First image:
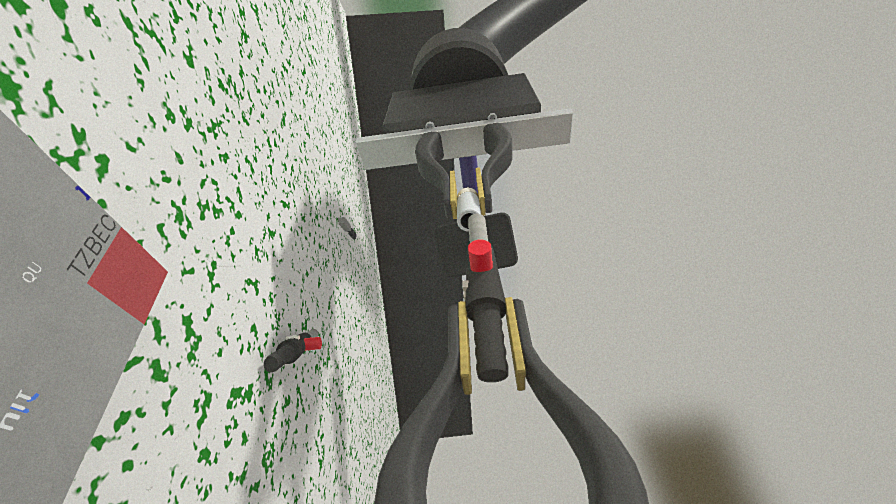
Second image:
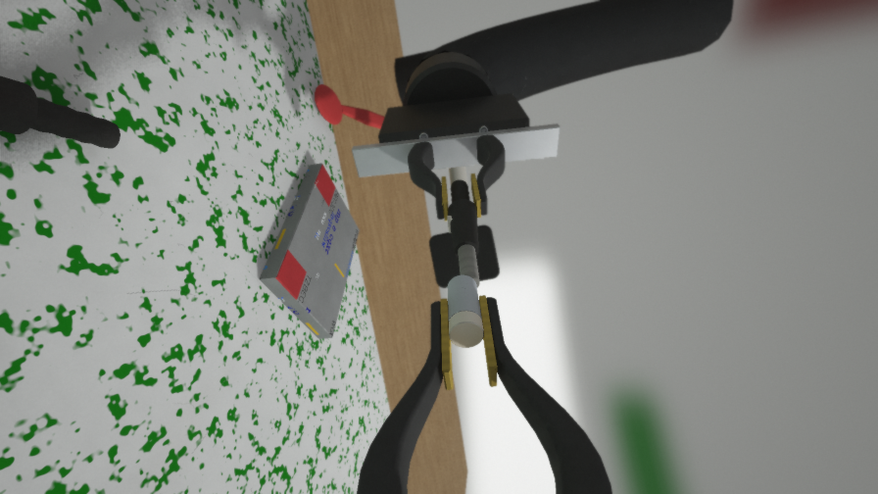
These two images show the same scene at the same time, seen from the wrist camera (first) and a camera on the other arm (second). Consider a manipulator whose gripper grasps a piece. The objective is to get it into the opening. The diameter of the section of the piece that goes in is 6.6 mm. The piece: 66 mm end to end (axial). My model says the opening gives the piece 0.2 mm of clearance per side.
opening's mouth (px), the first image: (469, 221)
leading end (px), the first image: (476, 220)
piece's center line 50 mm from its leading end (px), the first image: (487, 325)
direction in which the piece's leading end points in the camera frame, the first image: [0.00, -0.69, 0.73]
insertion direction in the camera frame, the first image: [0.03, -0.53, 0.85]
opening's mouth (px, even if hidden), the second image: (462, 286)
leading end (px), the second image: (470, 284)
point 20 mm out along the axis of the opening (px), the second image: (459, 256)
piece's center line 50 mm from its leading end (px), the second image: (461, 204)
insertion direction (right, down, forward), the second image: [-0.01, 0.49, -0.87]
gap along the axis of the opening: 3.5 mm
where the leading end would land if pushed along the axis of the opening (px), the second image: (471, 290)
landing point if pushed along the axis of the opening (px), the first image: (476, 216)

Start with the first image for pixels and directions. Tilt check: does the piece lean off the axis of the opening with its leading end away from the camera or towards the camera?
towards

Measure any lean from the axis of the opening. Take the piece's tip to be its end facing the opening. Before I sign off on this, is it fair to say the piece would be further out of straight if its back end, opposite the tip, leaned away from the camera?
Yes

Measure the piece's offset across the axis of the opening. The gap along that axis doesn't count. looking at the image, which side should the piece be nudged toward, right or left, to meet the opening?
left

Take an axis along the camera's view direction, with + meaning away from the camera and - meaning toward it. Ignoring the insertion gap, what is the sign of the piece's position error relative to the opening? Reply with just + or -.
-

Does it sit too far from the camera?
No.
